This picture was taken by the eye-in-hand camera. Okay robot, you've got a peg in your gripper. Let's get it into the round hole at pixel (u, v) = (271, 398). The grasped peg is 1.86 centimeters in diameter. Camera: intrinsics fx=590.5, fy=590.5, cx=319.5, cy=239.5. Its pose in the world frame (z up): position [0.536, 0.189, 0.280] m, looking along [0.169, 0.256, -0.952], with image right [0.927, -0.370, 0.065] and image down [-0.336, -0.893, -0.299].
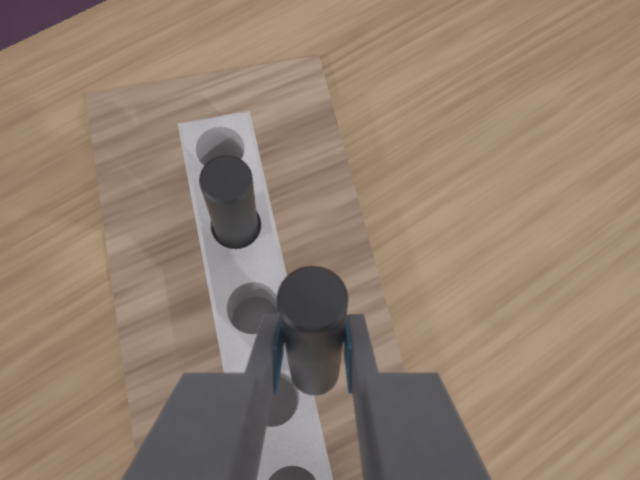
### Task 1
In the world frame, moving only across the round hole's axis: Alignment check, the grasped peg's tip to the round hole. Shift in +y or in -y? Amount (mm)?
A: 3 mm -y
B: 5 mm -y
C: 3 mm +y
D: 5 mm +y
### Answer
A

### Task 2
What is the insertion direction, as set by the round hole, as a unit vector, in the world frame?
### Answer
[0.00, 0.00, -1.00]

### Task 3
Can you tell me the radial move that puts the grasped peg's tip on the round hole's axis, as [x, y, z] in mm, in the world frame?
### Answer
[-18.4, -2.6, 0.0]

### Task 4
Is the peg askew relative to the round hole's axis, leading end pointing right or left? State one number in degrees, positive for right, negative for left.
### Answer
4

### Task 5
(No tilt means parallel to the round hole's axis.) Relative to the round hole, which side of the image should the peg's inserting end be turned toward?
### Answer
Left

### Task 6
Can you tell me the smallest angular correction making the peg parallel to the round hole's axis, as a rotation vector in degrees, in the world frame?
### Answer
[9, 0, 0]

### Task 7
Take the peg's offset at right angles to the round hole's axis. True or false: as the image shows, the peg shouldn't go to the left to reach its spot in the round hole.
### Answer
False

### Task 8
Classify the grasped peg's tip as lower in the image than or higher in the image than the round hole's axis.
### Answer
Higher

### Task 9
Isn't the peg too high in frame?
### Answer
Yes

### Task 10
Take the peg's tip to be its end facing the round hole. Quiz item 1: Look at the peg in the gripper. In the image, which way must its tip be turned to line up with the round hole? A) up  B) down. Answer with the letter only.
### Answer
A

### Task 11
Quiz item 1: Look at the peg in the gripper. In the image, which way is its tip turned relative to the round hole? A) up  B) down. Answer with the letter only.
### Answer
B
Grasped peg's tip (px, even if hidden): (314, 371)
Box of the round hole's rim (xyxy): [244, 370, 299, 426]
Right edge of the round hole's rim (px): (299, 398)
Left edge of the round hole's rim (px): (244, 397)
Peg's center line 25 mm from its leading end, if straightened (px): (319, 364)
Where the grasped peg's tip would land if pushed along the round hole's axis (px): (313, 374)
